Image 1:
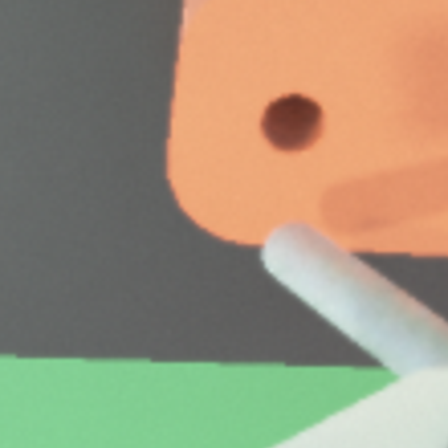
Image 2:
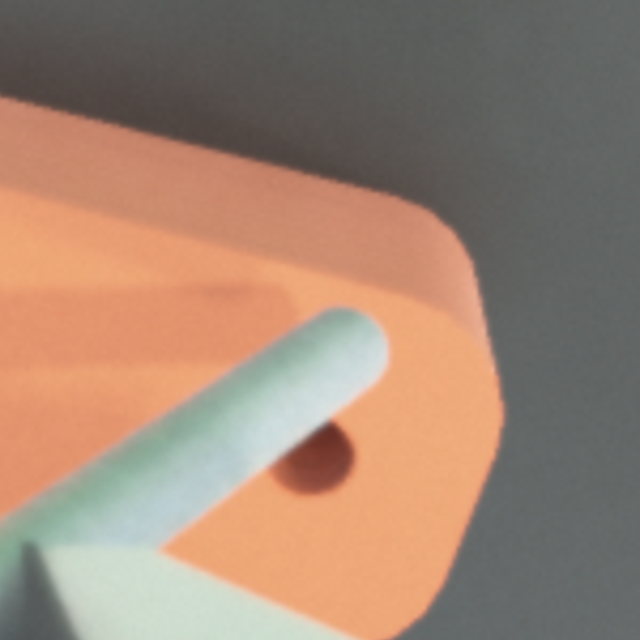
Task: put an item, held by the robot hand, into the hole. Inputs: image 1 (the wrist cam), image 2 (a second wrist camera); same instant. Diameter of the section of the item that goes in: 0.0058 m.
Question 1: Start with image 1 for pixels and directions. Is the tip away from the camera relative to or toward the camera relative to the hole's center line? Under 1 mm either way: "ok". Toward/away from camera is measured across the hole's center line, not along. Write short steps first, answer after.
Image 1: tip at (292, 250), hole at (293, 124)
Image 2: tip at (343, 348), hole at (308, 456)
Let g be the gap along the axis, d the offset away from image 1's camera, and s the offset to the right in image 1
s ≈ -1.2 mm
In image 1 it looks 12.1 mm out along the axis: 0.31 g + 0.95 d + 0.01 s = 12.1
In image 2 it looks -7.1 mm out along the axis: 0.36 g - 0.93 d - 0.05 s = -7.1
Solving: g = 7.1 mm, d = 10.4 mm
=> Away
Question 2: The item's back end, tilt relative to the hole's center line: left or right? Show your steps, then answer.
Tip at (292, 250)
30 mm back along its center line: (432, 356)
If it were straight, that would be at (303, 388)
The difference has a component of 132.2 px right
At about 12.71 px/mm, that's 132.2 / 12.71 = 10.4 mm
Its back end leans asin(10.4 / 30) = 20° that way, so its tip points left
=> Right
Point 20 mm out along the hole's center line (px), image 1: (300, 193)
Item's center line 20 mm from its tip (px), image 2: (211, 442)
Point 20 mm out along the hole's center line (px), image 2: (300, 576)
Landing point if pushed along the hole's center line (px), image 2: (343, 316)
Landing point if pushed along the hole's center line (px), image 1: (290, 224)
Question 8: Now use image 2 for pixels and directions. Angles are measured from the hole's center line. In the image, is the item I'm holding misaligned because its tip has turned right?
Yes
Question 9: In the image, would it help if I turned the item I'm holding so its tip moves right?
No
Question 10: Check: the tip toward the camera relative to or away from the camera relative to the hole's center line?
Toward
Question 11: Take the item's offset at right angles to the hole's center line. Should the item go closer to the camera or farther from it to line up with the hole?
Farther
